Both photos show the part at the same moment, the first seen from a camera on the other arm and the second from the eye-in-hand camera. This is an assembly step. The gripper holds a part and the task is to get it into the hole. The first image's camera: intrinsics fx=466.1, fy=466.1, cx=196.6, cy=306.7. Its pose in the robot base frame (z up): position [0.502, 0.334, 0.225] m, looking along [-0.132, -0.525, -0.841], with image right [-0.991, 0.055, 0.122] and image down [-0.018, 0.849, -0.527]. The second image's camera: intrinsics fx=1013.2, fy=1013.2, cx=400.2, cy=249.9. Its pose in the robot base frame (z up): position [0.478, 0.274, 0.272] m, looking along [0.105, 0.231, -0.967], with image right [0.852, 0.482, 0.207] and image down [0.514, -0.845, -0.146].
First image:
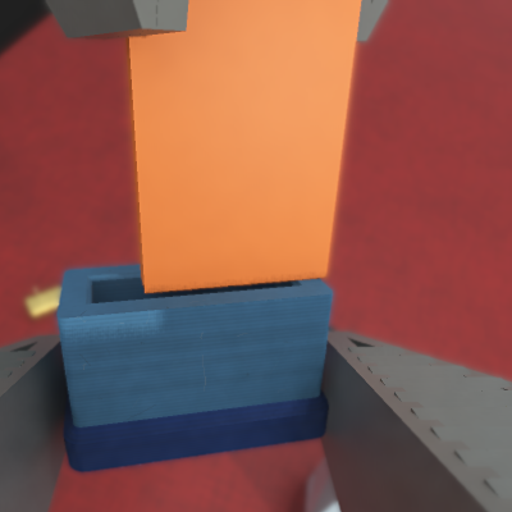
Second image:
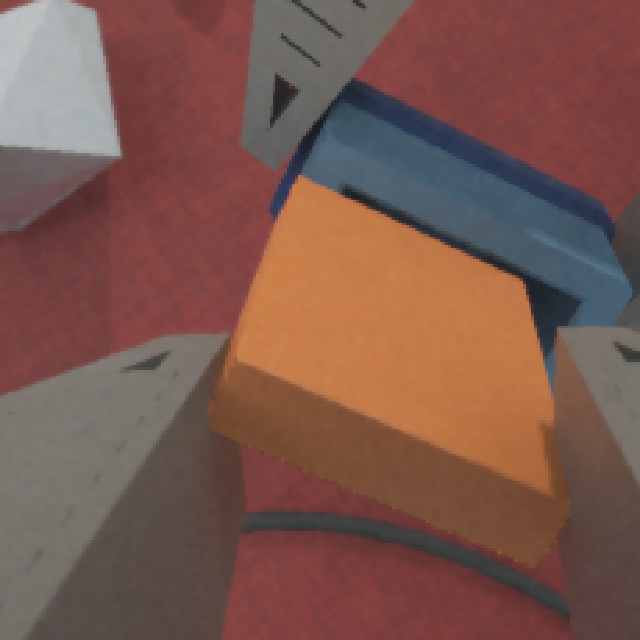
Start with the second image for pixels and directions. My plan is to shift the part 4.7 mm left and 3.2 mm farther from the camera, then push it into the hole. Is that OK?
No. That move goes the wrong way. Shift the part 4.7 mm right and 3.2 mm farther from the camera. Then slide it straight in.
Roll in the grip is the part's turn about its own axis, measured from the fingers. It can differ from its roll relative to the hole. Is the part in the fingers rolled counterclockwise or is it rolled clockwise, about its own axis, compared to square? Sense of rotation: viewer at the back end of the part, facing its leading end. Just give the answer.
Clockwise
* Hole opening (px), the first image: (191, 280)
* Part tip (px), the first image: (233, 277)
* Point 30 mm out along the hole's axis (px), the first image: (188, 22)
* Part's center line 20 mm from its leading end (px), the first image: (237, 120)
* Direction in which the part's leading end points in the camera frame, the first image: [0.01, 0.90, 0.44]
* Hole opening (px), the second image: (447, 280)
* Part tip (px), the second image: (399, 252)
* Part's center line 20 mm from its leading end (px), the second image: (396, 344)
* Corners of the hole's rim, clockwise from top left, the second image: (344, 188), (583, 303), (543, 366), (309, 257)
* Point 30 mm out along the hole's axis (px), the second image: (460, 443)
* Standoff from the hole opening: 0.2 mm
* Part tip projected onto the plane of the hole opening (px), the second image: (399, 252)
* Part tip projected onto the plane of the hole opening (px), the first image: (233, 278)
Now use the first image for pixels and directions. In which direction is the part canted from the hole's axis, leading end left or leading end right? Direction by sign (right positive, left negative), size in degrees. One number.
0
